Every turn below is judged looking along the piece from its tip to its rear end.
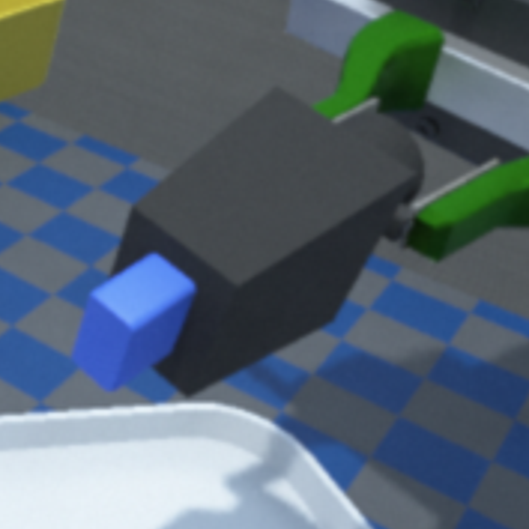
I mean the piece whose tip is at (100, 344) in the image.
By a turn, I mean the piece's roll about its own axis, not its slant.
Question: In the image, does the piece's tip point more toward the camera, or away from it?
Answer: Toward
